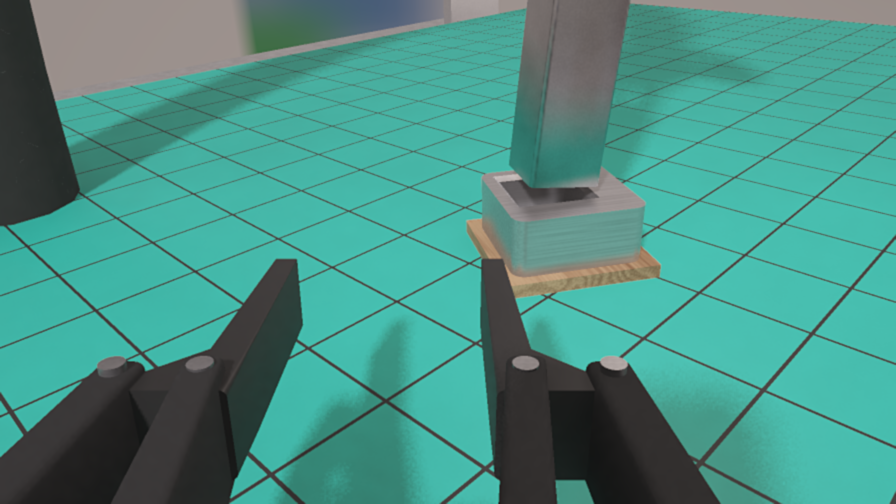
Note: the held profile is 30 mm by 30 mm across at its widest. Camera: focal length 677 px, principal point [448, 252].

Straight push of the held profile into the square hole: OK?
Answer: Not yet. Tilt the held profile's upper end 5 deg left and 2 deg closer to the camera, pivoting on its tip. Shift the held profile 3 mm left. Then slide it straight in.
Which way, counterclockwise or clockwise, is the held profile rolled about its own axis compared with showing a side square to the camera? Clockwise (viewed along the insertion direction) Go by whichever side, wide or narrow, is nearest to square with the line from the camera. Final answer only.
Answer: Counterclockwise
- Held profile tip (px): [551, 174]
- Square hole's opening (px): [544, 186]
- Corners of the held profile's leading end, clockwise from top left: [507, 163], [571, 162], [599, 186], [530, 188]
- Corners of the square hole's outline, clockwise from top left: [498, 177], [565, 170], [593, 196], [521, 205]
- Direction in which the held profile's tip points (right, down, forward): [-0.07, 0.90, 0.44]
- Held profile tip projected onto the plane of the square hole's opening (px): [551, 186]
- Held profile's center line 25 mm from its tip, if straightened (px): [554, 116]
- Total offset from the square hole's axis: 3 mm
